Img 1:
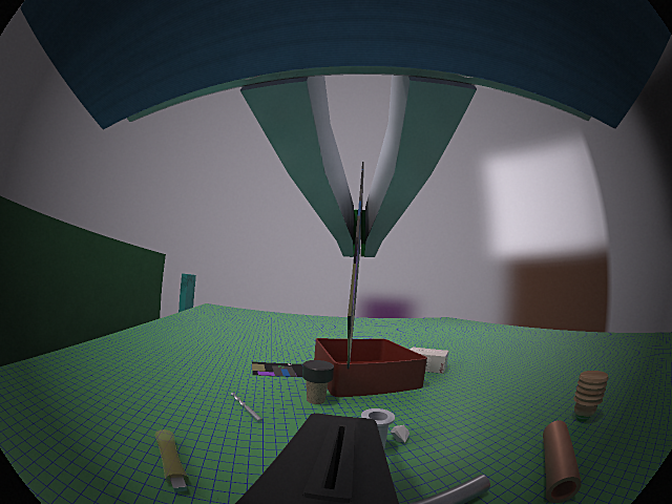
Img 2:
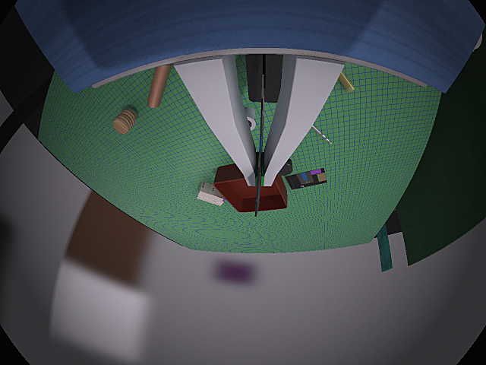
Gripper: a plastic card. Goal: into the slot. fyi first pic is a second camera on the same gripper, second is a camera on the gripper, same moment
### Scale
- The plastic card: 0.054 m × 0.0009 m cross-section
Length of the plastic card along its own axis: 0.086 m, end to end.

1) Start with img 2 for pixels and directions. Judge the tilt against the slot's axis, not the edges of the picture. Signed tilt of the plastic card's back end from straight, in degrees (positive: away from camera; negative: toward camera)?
+20°
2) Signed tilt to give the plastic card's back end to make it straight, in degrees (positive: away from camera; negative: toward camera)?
-20°
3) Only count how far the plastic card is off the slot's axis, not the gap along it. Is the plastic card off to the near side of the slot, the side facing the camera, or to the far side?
far
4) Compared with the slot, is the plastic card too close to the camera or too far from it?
Too far
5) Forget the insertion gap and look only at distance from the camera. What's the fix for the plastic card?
Move it toward the camera.
